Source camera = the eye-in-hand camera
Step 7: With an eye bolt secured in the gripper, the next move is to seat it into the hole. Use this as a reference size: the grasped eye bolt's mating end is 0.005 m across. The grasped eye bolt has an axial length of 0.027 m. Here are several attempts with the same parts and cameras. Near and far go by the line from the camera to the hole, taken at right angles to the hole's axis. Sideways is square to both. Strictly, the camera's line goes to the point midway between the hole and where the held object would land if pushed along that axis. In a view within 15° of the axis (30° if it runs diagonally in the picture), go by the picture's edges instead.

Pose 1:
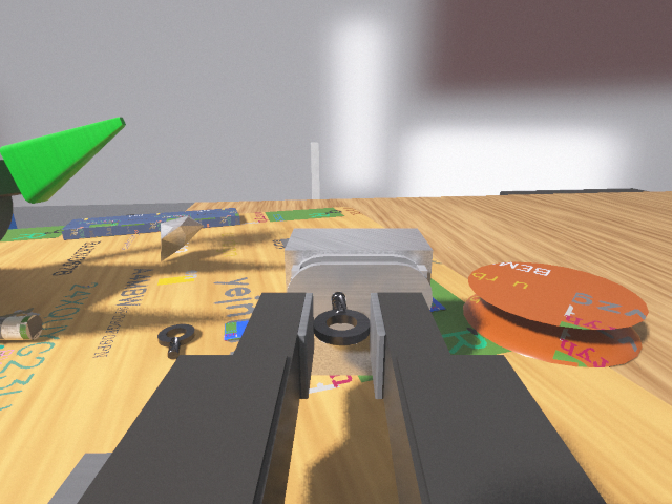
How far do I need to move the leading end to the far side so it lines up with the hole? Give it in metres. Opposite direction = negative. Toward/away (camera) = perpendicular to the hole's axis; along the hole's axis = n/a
0.0030
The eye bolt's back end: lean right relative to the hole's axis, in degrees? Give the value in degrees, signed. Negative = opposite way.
3.4
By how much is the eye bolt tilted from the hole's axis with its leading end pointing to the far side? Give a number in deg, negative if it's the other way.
0.2
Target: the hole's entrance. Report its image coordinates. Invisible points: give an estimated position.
(338, 298)
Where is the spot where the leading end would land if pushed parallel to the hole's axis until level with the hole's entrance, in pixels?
(338, 291)
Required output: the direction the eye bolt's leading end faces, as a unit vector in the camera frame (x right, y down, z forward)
[-0.06, -0.30, 0.95]

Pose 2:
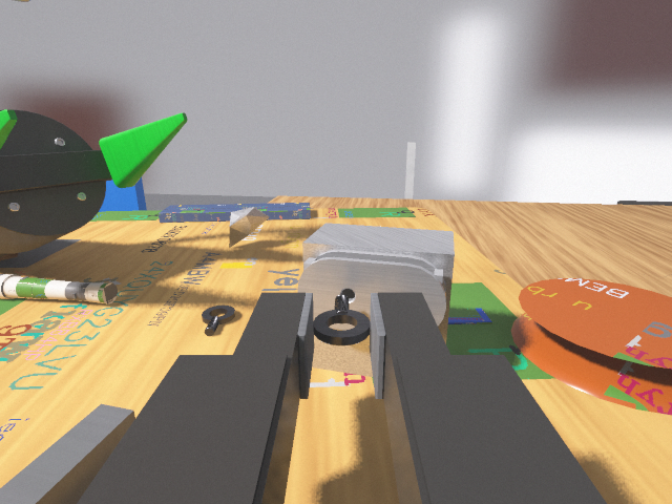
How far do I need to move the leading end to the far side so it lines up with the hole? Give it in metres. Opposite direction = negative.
0.0005
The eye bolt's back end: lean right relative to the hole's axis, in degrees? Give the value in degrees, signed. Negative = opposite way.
12.9
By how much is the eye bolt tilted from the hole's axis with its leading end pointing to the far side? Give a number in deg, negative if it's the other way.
6.7
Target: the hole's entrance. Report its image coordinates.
(347, 295)
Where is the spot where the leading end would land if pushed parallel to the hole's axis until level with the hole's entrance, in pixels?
(346, 293)
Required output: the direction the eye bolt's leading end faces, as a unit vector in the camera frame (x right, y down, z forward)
[0.00, -0.31, 0.95]

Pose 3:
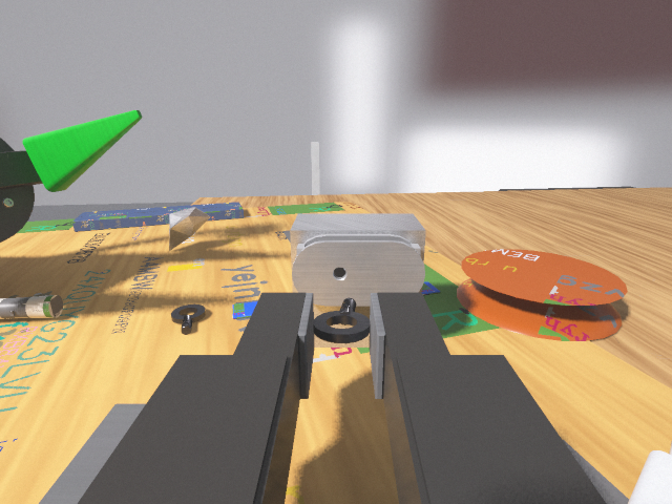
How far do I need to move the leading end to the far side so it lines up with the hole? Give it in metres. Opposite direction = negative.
-0.0019
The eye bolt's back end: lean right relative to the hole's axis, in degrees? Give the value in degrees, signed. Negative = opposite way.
-8.6
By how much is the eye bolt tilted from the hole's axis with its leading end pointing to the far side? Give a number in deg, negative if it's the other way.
4.8
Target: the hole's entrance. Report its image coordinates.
(339, 273)
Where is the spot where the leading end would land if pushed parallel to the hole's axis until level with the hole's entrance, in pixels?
(348, 277)
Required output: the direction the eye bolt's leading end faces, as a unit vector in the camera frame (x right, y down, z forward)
[0.15, -0.23, 0.96]

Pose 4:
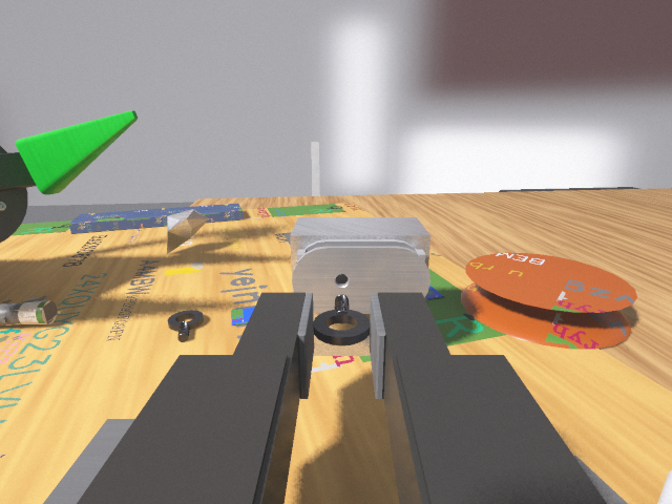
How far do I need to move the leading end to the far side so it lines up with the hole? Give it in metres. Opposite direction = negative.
0.0000
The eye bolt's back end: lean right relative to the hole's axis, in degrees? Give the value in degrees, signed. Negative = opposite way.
0.0
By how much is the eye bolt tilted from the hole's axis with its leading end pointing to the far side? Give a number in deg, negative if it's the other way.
0.0
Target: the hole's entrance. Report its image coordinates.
(341, 280)
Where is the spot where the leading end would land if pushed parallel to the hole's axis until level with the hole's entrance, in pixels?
(341, 280)
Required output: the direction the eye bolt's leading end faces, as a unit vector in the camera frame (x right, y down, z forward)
[0.00, -0.31, 0.95]

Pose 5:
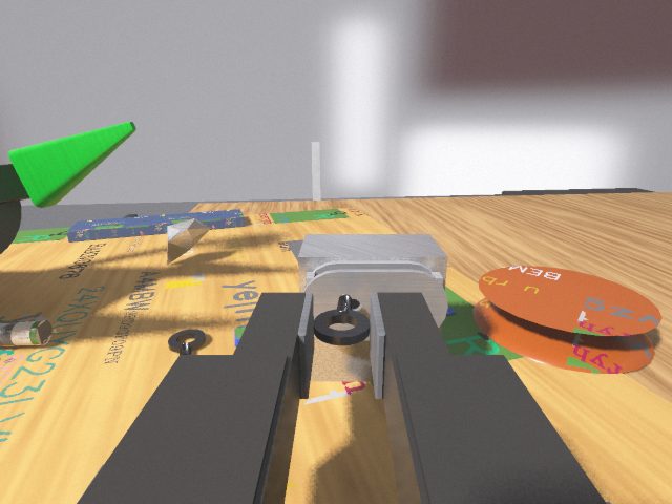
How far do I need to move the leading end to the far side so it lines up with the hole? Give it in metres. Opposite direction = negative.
0.0054
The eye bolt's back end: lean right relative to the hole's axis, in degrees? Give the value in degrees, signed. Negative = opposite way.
-4.0
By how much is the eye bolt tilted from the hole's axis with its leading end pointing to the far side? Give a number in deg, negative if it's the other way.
0.3
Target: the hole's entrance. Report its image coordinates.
(353, 306)
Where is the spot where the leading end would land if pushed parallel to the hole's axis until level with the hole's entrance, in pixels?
(345, 293)
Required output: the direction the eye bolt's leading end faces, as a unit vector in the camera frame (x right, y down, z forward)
[0.07, -0.31, 0.95]

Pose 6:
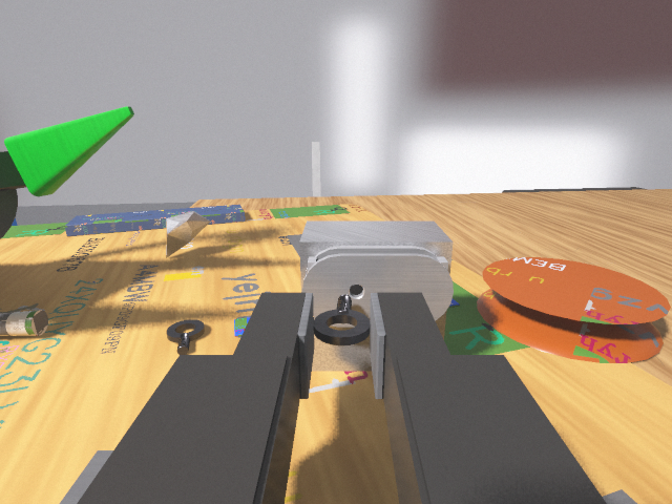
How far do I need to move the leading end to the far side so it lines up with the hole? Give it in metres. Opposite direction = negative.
-0.0013
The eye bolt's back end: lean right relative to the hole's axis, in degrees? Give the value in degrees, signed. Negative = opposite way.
-3.3
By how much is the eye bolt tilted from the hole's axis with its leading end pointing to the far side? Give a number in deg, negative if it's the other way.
0.2
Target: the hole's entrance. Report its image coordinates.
(356, 291)
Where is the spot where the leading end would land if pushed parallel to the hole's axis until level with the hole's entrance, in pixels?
(344, 295)
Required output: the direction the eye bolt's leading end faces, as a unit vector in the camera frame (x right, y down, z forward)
[0.06, -0.31, 0.95]

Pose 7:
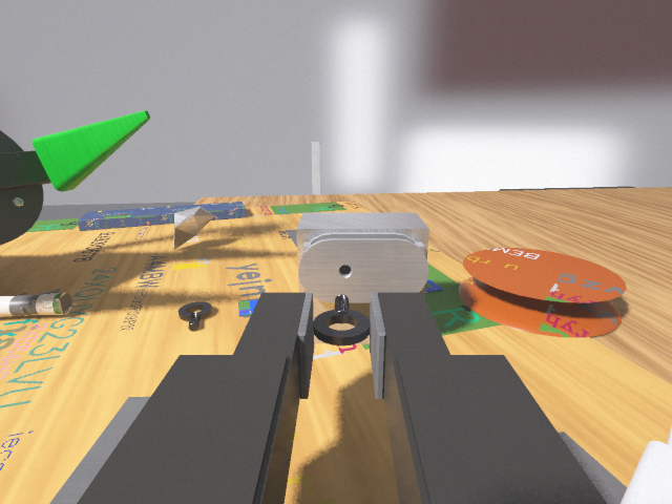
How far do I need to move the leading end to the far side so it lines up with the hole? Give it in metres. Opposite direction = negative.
-0.0001
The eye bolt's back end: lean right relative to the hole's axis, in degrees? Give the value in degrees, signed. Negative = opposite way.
0.0
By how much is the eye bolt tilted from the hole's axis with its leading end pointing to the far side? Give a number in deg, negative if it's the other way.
0.0
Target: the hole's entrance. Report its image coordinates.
(345, 271)
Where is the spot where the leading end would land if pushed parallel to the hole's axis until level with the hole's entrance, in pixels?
(341, 271)
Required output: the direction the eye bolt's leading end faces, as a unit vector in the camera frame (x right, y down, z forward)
[0.00, -0.31, 0.95]

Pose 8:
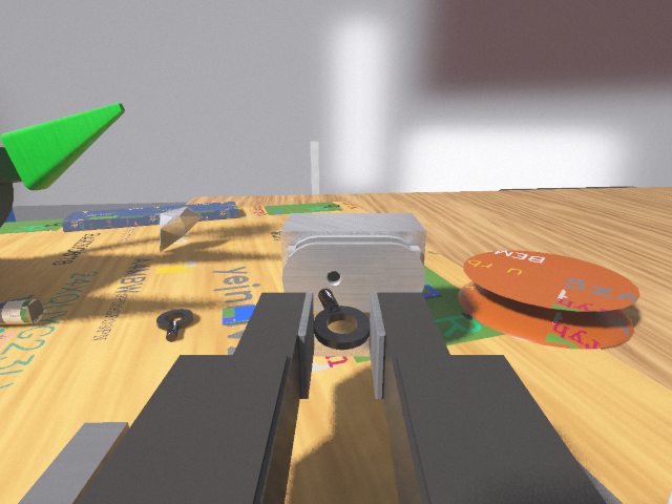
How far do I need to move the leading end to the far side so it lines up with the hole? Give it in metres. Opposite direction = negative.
-0.0005
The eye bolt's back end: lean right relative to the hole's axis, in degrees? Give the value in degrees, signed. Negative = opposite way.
19.9
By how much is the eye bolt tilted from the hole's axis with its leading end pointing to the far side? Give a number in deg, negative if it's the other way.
-9.4
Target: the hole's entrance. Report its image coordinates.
(333, 278)
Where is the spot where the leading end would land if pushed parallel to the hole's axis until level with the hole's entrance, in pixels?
(326, 278)
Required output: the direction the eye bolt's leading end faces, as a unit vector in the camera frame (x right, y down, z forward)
[-0.33, -0.46, 0.83]
